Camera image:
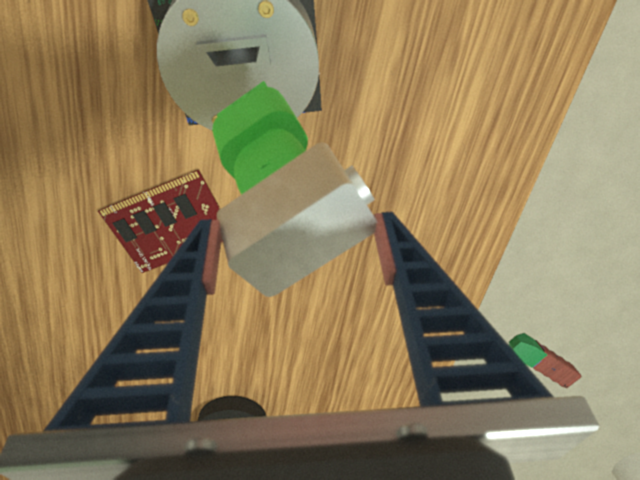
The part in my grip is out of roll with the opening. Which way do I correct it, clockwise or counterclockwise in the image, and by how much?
Clockwise, by 24°.

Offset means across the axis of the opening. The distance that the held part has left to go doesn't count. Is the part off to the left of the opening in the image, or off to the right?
It's off to the right.

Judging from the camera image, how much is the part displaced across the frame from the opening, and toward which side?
5.9 mm toward the right

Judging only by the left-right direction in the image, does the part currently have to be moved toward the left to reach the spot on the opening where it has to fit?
Yes

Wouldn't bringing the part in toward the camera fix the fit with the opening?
Yes

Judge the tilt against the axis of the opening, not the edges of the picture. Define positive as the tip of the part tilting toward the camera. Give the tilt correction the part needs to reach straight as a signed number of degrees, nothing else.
5

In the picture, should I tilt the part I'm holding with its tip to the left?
No
